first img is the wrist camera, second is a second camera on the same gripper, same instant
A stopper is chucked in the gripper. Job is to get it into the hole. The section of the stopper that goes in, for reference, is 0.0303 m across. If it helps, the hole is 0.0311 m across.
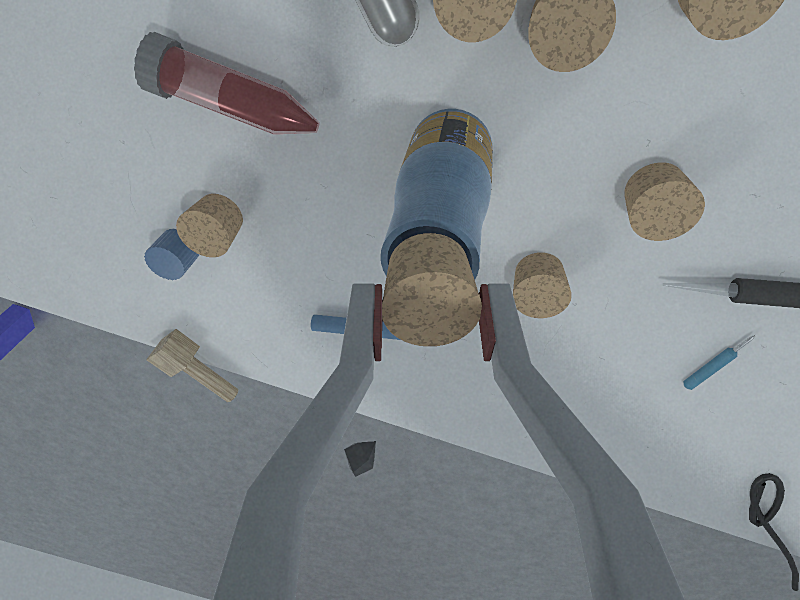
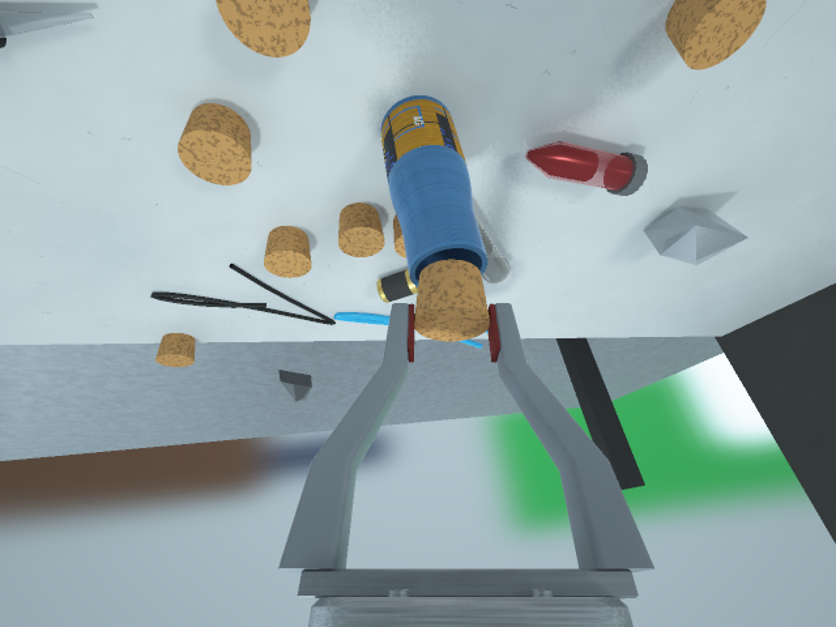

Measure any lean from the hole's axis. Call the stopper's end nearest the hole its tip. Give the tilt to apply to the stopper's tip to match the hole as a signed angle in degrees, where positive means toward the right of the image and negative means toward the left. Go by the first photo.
+9.1°

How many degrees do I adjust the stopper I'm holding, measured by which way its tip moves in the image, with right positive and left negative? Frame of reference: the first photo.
9.1°

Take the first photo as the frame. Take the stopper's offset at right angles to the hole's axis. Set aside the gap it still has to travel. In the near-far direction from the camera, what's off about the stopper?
It's too near the camera.

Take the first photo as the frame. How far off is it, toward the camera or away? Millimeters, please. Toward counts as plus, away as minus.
+1.1 mm
